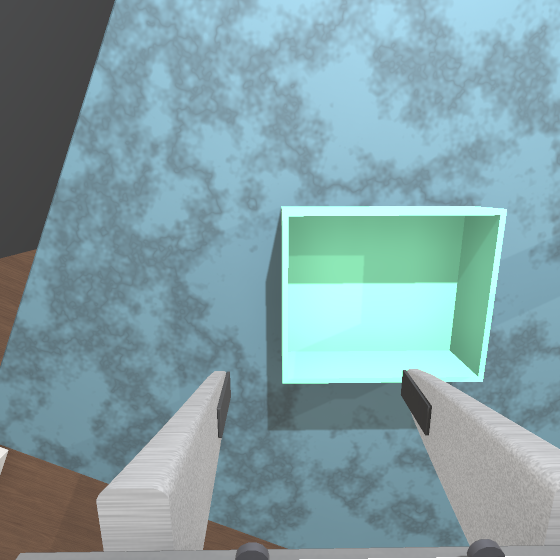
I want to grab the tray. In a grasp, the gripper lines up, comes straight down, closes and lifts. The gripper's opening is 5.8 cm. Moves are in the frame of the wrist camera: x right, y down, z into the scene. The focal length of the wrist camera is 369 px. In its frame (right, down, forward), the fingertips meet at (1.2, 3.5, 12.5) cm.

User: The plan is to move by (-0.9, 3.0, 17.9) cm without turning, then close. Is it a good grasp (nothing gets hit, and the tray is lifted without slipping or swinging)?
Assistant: No.

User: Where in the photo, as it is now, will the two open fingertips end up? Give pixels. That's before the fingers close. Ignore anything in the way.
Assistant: (248, 359) and (318, 359)

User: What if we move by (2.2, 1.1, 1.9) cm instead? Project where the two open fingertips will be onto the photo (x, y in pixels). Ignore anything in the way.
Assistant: (293, 398) and (441, 397)

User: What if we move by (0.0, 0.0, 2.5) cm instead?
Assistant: (238, 366) and (381, 365)

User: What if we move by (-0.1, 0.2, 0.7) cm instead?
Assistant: (229, 383) and (391, 381)

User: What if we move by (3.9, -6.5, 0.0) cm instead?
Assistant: (345, 193) and (515, 192)
